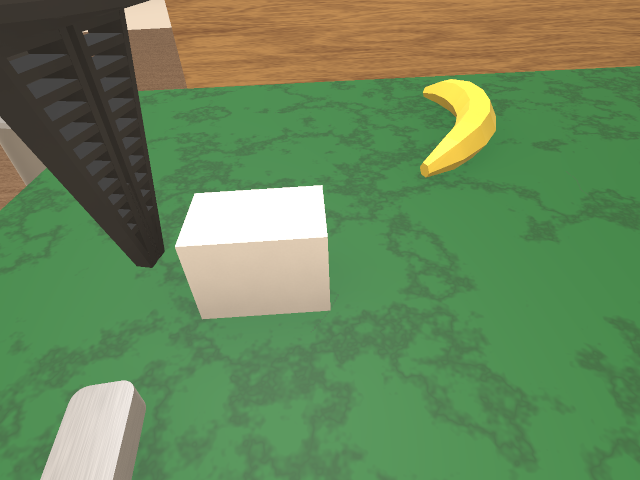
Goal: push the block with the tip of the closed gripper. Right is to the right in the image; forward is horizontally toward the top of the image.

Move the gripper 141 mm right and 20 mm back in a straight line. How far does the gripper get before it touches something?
About 15 mm
